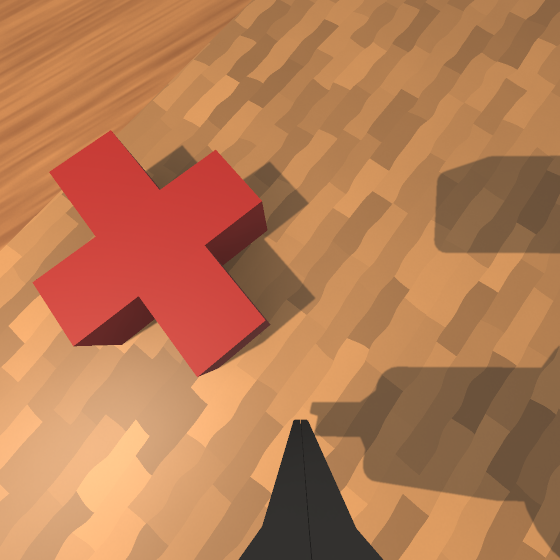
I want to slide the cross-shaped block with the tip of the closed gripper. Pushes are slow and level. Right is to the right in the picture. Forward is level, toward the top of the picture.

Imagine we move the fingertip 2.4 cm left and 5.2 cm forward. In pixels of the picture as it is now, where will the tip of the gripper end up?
[238, 284]

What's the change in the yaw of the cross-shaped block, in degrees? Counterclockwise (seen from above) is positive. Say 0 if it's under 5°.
11
